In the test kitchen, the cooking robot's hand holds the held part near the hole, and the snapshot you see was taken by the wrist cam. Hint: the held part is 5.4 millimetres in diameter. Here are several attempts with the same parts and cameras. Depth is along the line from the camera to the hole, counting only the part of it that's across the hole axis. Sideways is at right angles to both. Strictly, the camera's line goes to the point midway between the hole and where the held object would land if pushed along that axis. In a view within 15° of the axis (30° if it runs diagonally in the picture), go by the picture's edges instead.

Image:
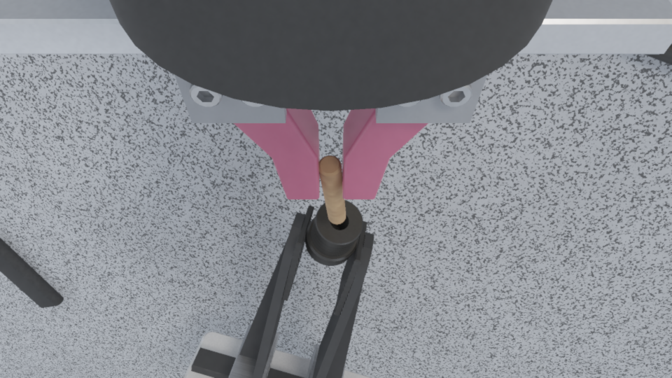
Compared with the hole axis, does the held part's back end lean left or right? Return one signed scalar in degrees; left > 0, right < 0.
10.0
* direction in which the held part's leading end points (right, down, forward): [0.06, 0.40, 0.92]

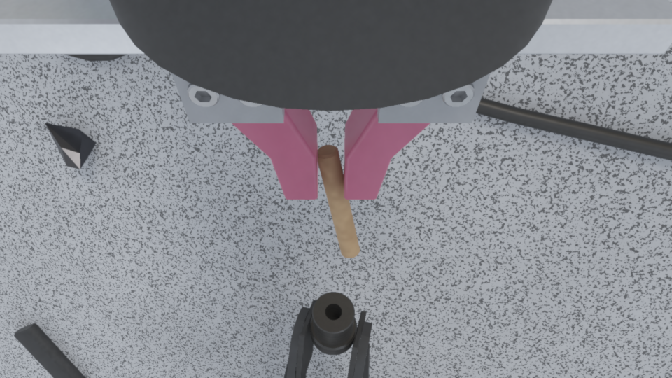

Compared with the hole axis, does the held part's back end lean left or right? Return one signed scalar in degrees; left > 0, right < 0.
11.6
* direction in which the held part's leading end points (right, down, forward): [0.19, 0.77, 0.62]

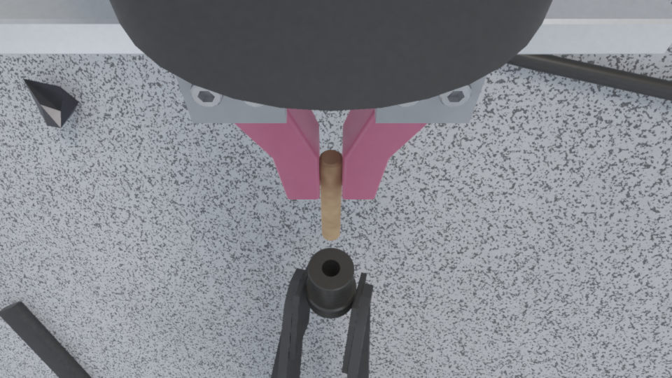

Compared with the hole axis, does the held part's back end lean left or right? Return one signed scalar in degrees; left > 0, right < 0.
0.0
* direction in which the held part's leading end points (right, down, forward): [0.00, 0.58, 0.81]

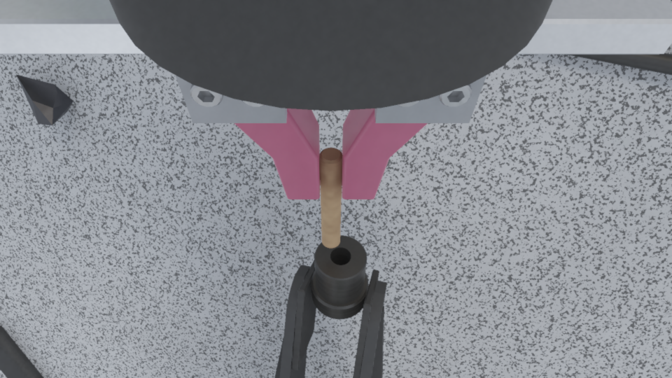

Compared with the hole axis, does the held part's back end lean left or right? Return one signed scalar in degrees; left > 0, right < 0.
0.0
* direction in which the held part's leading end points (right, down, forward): [0.00, 0.66, 0.75]

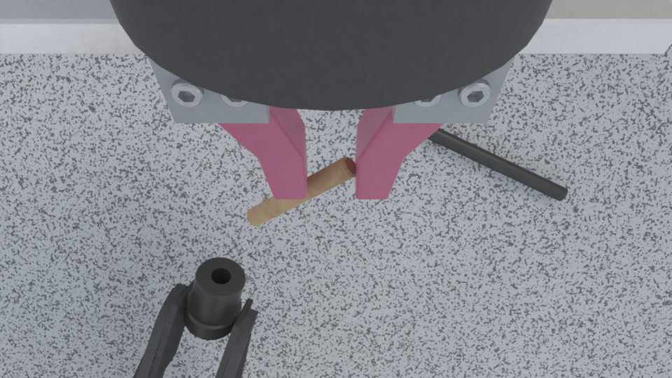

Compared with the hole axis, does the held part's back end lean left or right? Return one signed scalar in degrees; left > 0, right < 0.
-31.2
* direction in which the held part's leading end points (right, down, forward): [-0.74, 0.39, 0.54]

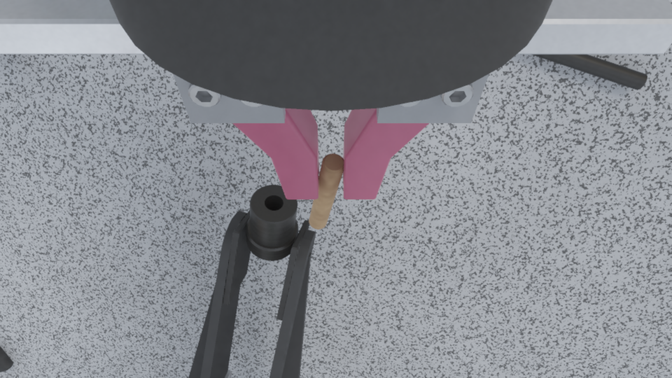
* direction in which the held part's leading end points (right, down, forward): [-0.13, 0.46, 0.88]

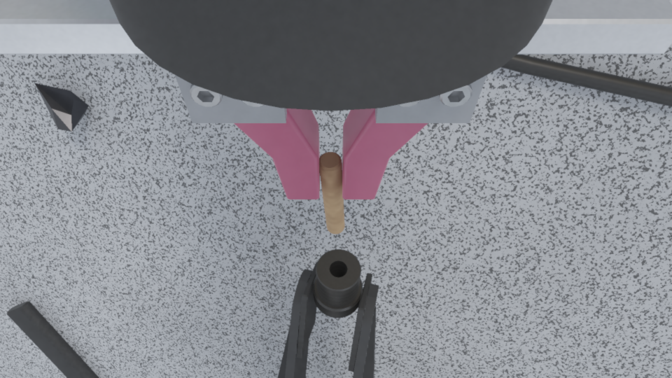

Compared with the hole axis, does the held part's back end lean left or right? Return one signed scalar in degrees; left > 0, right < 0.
2.5
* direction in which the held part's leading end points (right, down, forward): [0.05, 0.51, 0.86]

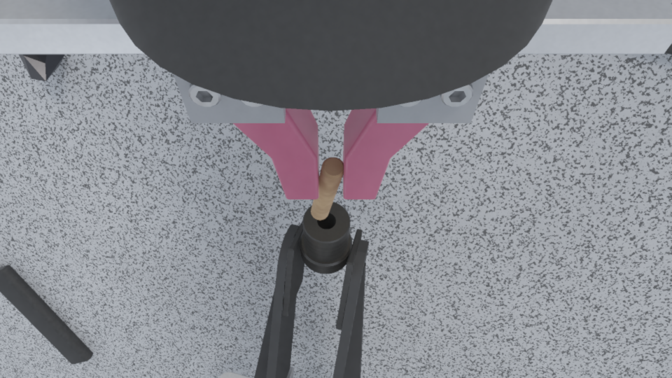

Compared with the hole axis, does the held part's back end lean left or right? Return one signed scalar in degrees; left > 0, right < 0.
-5.3
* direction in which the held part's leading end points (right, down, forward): [-0.11, 0.35, 0.93]
